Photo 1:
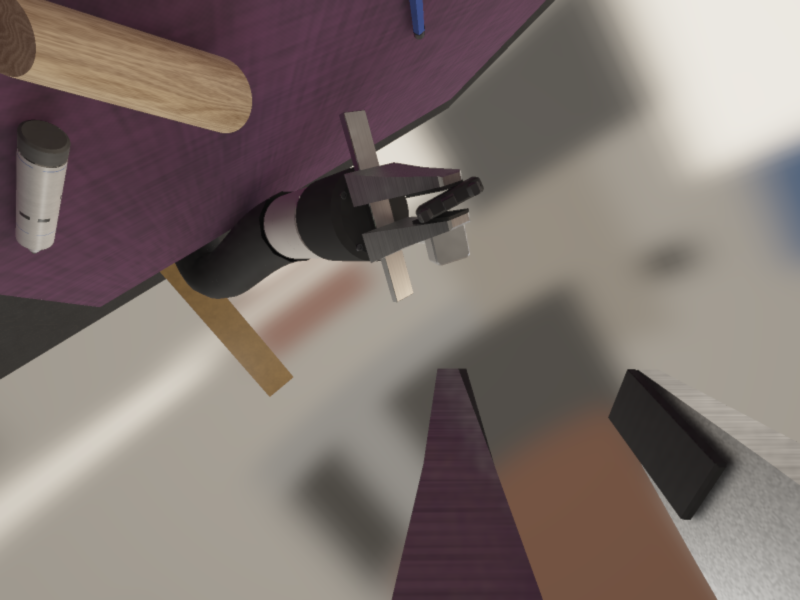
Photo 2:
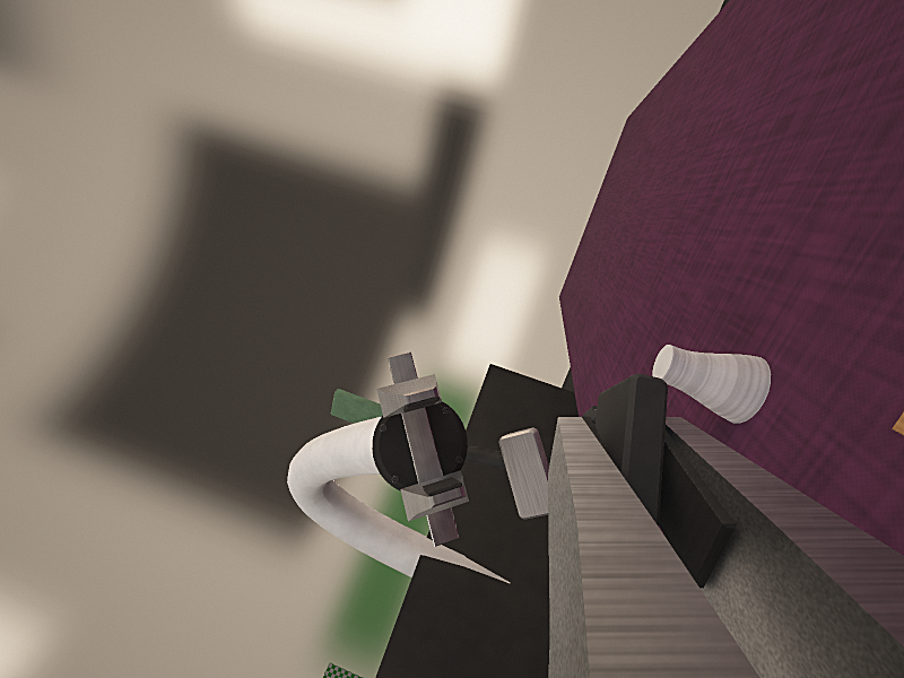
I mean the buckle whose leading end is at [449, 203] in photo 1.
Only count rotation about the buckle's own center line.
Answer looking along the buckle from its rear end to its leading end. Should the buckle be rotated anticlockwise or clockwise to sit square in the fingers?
anticlockwise
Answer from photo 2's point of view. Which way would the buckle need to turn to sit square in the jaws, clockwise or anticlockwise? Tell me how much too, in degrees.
anticlockwise, 14°
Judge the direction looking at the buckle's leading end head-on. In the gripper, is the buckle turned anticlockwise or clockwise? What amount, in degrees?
anticlockwise, 14°
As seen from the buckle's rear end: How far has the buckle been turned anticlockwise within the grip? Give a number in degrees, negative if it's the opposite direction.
-14
